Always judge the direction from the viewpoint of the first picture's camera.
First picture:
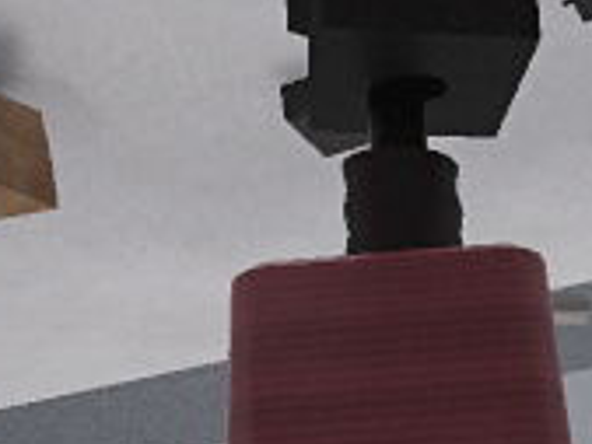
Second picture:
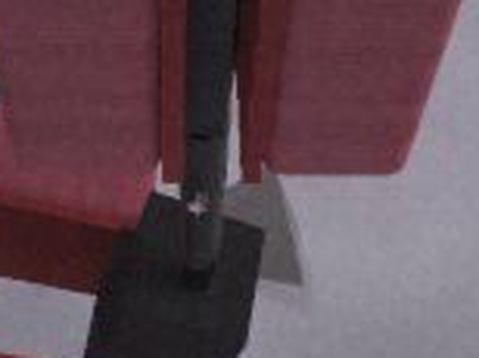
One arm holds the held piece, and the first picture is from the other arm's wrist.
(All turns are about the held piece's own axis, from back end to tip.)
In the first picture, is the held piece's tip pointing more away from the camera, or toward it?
away
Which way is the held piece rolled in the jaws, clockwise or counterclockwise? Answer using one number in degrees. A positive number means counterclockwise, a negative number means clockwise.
-10
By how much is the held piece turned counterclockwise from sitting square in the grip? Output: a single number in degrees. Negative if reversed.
-10
